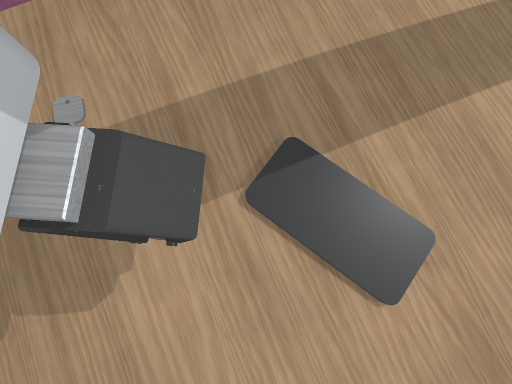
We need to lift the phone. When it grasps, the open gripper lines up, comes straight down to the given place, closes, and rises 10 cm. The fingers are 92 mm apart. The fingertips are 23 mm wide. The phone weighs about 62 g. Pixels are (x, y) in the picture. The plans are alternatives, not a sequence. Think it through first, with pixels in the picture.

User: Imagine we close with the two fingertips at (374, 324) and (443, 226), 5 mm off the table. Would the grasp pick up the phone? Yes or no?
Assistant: Way in: clear.
The fingers overlap it by 3 mm from their tips.
Width at the pads: 66 mm
Once gripped, the pads press on it head-on.
Weight: about 62 g
Center of mass: (337, 216), 64 mm horizontally from the middle of where it's gripped
The pads can hold that.
Answer: Yes

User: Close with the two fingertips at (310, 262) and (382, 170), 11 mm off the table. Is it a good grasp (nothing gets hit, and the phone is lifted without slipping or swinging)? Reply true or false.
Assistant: Way in: clear.
Between the pads: nothing. They close 3 mm short of it.
Answer: false

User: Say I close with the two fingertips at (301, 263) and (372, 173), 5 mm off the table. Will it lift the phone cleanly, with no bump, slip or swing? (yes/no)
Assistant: Way in: clear.
The fingers overlap it by 4 mm from their tips.
Width at the pads: 67 mm
Once gripped, the pads press on it head-on.
Weight: about 62 g
Center of mass: (337, 216), 1 mm horizontally from the middle of where it's gripped
The pads can hold that.
Answer: yes
